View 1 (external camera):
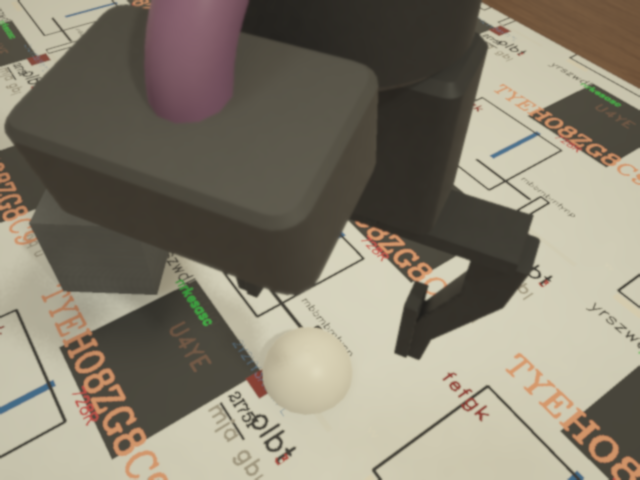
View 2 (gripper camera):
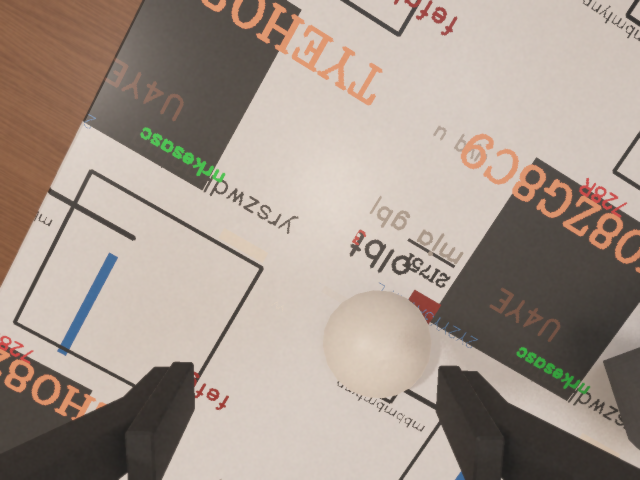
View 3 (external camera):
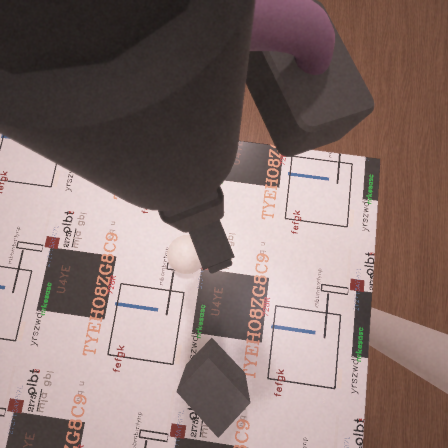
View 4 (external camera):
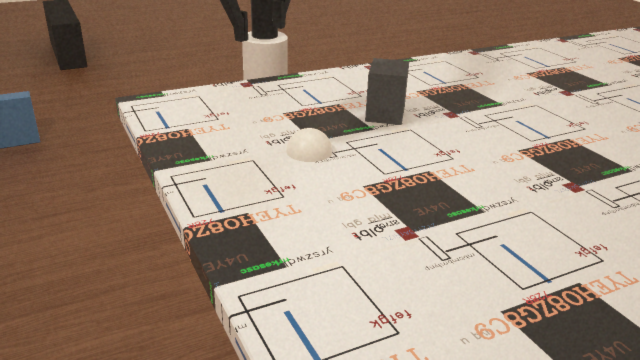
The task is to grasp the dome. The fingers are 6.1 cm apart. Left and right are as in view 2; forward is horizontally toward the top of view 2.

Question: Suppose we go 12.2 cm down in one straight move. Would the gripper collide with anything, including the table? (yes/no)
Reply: no
